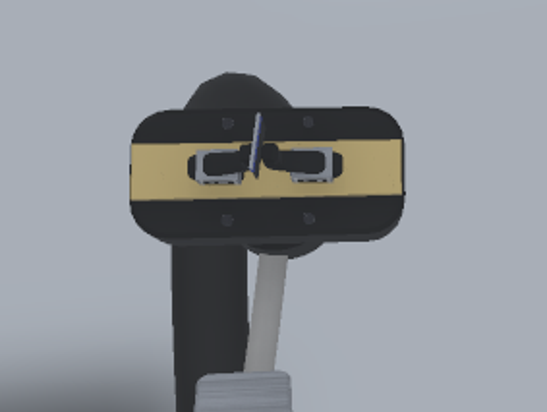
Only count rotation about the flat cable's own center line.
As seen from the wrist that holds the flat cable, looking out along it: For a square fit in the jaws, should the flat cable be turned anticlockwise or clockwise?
clockwise
